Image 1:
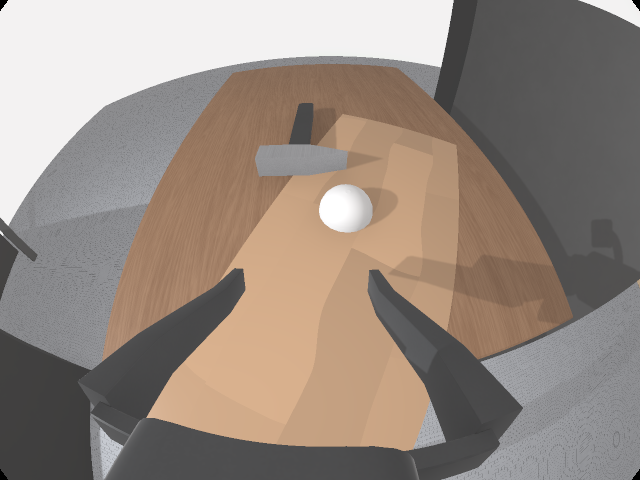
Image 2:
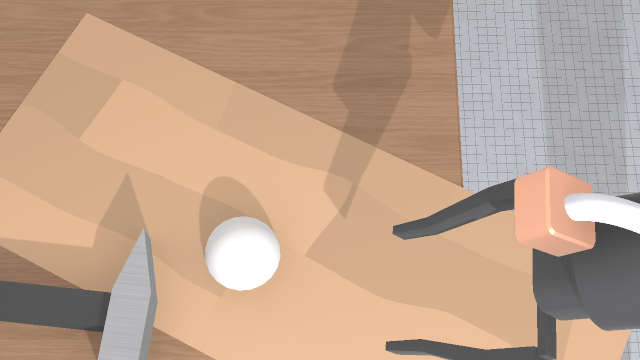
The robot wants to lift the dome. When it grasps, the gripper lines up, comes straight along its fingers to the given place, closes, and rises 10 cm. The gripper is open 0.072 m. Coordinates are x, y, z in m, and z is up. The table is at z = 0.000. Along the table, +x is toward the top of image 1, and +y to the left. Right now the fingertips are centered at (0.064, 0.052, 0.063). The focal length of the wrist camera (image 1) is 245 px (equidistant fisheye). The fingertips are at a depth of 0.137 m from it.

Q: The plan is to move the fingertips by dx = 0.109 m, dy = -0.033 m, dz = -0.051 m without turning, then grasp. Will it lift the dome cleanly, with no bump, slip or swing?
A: Yes

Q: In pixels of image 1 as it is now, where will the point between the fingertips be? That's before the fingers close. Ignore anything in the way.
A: (345, 203)

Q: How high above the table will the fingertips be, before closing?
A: 0.012 m
